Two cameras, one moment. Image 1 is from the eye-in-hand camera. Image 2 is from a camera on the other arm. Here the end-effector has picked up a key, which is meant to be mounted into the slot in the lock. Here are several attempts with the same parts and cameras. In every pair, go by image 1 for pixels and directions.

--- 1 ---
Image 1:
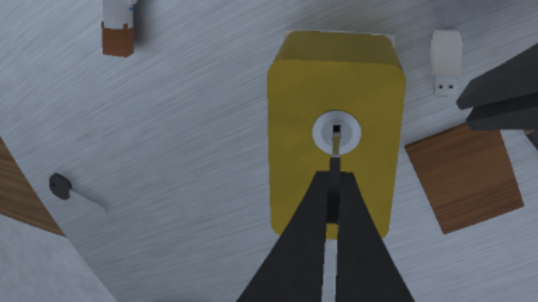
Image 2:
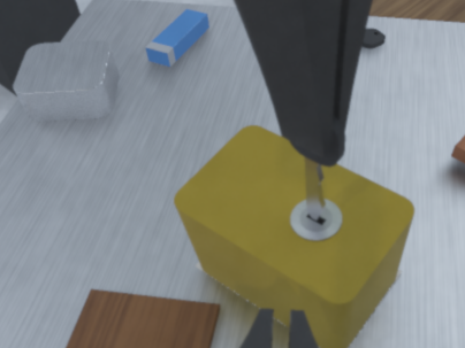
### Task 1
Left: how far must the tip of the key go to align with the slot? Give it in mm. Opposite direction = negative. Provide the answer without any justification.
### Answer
0.0
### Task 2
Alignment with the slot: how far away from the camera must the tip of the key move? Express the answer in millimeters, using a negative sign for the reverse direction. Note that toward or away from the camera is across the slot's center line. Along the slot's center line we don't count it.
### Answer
0.0
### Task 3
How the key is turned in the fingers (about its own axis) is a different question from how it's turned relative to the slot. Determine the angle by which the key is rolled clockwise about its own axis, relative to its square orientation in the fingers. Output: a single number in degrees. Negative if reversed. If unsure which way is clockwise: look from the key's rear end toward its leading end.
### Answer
0
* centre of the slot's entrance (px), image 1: (336, 133)

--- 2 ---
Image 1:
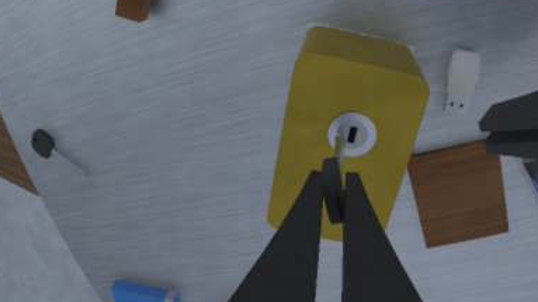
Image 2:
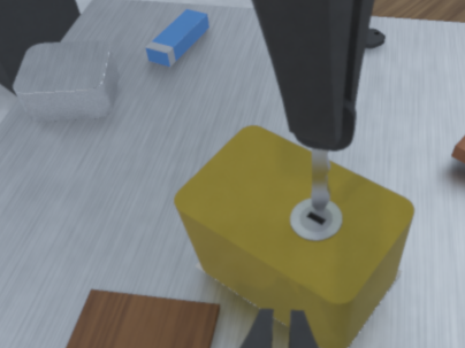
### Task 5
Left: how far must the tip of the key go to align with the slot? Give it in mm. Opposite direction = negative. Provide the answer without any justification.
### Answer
-4.6
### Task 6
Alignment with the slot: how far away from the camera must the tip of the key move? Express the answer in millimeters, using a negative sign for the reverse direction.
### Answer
0.1
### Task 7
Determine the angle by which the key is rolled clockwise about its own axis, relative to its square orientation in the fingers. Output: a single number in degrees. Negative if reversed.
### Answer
-14
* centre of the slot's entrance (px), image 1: (352, 134)

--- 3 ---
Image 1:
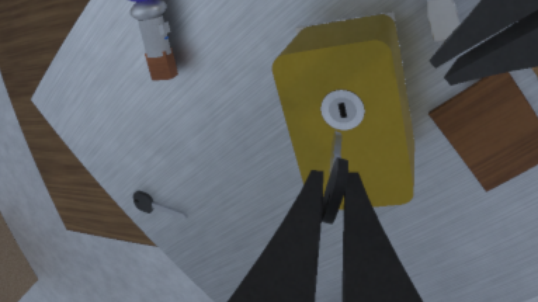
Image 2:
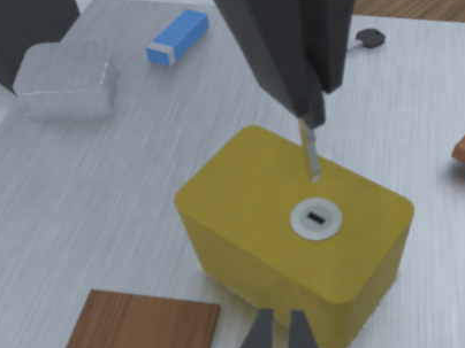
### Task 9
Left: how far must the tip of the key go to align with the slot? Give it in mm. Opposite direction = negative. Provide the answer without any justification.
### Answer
1.0
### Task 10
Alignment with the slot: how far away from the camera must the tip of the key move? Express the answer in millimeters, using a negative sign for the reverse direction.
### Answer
0.9
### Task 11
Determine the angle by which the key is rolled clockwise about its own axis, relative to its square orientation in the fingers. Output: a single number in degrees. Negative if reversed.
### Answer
14
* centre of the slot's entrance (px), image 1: (342, 110)

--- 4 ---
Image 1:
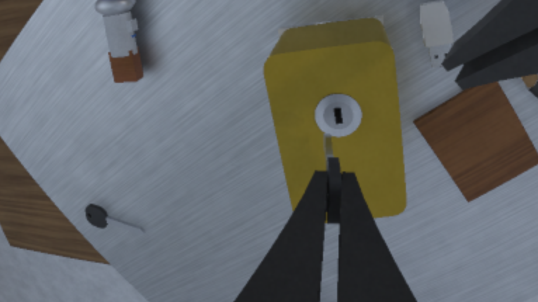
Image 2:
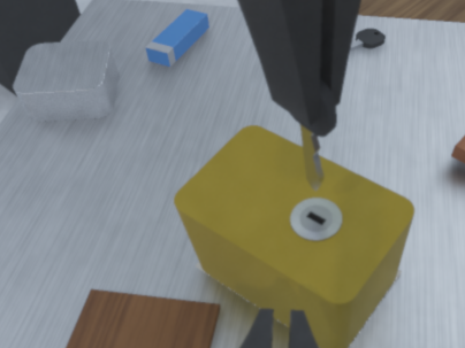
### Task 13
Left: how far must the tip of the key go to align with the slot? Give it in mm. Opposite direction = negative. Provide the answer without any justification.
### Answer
-4.3
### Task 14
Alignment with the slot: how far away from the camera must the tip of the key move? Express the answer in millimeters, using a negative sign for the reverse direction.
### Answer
-4.4
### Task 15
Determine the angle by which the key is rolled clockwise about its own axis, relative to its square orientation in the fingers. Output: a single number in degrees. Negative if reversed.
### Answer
0
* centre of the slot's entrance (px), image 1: (338, 115)

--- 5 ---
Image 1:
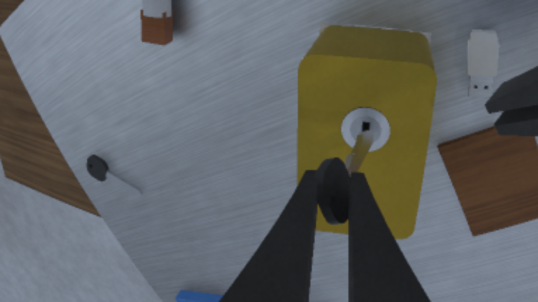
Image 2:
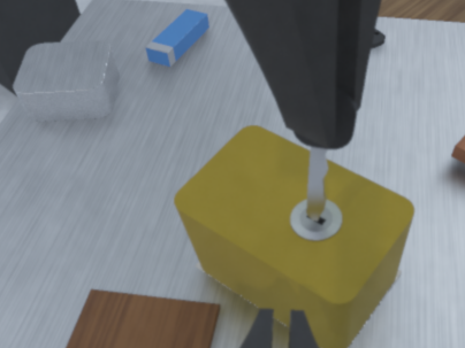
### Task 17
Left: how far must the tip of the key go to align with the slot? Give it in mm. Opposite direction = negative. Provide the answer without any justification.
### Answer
1.7
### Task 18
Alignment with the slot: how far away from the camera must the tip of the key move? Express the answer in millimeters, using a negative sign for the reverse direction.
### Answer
1.0
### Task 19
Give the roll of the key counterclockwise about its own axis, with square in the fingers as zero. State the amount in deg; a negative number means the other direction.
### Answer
24
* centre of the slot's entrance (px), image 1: (365, 130)

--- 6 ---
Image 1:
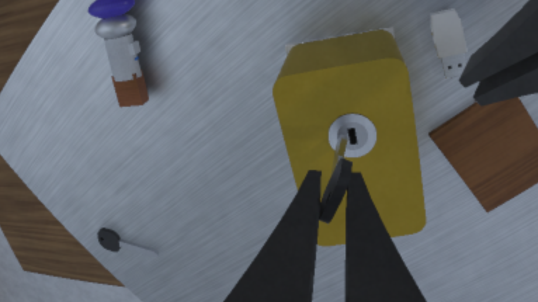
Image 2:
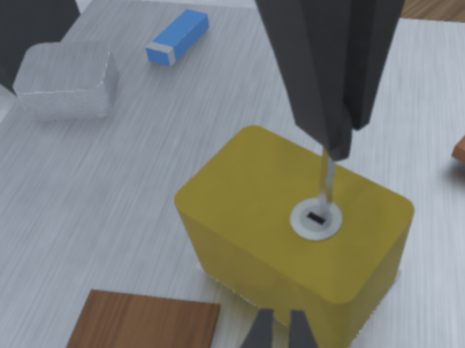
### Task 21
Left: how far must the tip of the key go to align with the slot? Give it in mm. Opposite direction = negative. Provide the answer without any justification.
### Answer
-4.2
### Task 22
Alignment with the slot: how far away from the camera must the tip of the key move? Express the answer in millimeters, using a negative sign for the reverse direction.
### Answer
0.3
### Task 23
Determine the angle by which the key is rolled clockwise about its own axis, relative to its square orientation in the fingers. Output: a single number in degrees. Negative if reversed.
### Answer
20
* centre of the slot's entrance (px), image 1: (352, 136)
